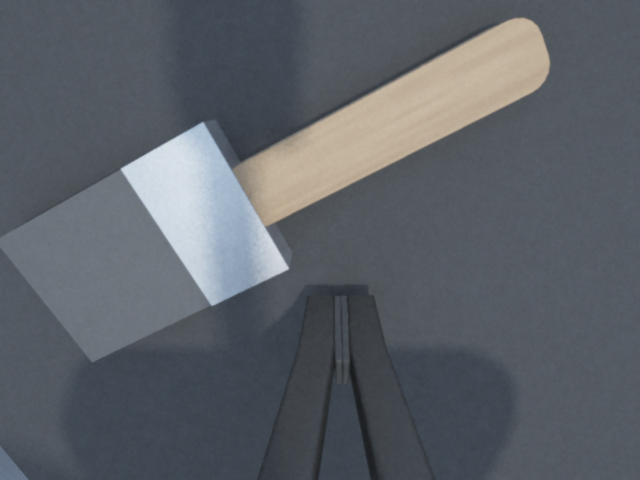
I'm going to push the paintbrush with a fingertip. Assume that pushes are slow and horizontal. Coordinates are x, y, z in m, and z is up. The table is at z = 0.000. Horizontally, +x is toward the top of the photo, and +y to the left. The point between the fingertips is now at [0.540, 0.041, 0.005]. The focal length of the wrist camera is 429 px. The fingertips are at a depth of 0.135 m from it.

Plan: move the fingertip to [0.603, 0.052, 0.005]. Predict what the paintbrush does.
It slides, and turns counterclockwise by about 25° (seen from above).
